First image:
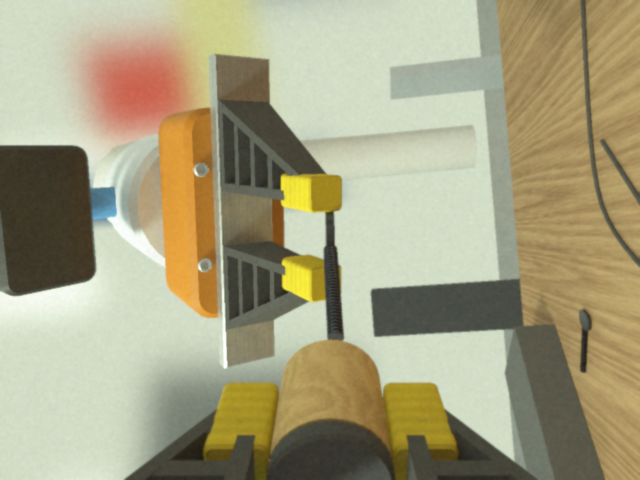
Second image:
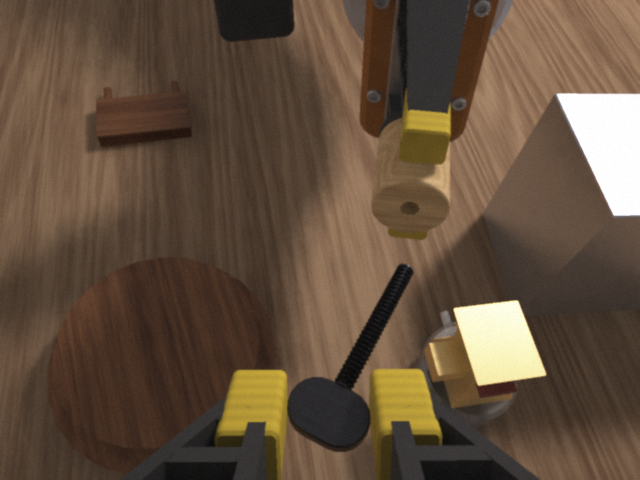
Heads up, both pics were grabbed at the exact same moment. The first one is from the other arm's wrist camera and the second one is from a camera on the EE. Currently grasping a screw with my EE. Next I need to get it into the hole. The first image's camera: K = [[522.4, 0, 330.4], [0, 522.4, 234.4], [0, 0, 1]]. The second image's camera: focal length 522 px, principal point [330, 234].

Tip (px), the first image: [335, 338]
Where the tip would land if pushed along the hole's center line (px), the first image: [336, 382]
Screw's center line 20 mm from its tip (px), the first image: [332, 278]

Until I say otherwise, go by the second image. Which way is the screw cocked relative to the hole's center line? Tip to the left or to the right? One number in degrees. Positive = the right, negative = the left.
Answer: +19

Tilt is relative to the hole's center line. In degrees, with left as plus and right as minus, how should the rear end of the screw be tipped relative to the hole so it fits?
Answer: -19°
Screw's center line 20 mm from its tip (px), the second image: [368, 339]
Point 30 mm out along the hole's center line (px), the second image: [402, 317]
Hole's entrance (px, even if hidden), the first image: [330, 382]
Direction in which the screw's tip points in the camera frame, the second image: [0.46, -0.67, 0.58]
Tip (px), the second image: [405, 269]
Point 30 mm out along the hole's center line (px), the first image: [330, 312]
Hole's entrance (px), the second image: [409, 209]
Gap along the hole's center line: 17.0 mm
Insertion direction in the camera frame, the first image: [0.00, 0.31, -0.95]

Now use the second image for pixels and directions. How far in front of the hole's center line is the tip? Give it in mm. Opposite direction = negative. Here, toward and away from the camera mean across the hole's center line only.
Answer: -1.1

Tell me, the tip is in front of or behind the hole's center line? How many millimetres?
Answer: 1.1 mm behind
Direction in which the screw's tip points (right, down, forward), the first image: [0.04, 0.61, -0.79]

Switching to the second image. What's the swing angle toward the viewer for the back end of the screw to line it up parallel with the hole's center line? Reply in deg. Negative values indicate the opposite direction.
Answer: -4
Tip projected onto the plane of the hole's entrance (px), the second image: [409, 212]

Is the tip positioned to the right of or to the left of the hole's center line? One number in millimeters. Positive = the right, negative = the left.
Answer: 0.0
